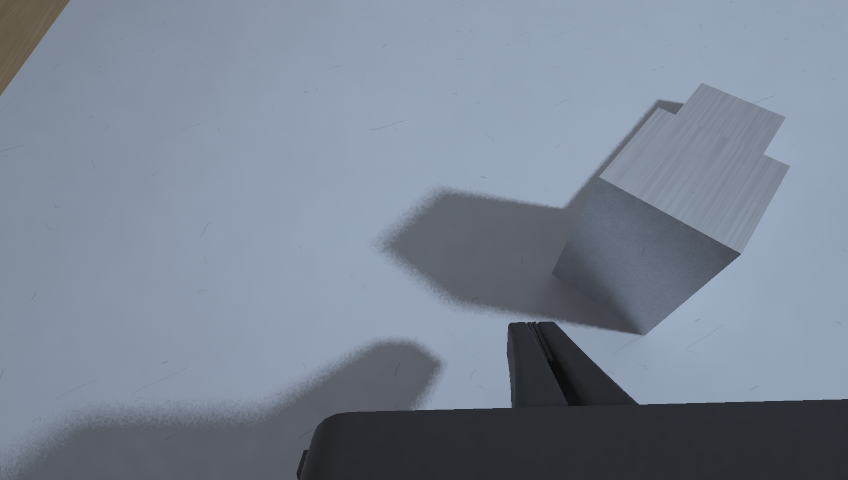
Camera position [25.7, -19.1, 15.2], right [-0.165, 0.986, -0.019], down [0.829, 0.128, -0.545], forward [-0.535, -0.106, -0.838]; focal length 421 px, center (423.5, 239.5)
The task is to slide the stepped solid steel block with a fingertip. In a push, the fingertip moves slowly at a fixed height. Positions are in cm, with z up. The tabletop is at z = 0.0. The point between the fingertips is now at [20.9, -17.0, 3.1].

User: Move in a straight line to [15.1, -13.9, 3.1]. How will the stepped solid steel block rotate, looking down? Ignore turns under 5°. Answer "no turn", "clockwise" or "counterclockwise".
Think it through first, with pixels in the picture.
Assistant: The push goes from [530, 338] to [620, 198].
In the picture, it goes mostly up.
The center of mass is at [669, 201]. Projected to the push's height, it's at [681, 185].
The push's line passes left of the center of mass.
Pushing up, left of the center of mass, turns it clockwise.
Answer: clockwise
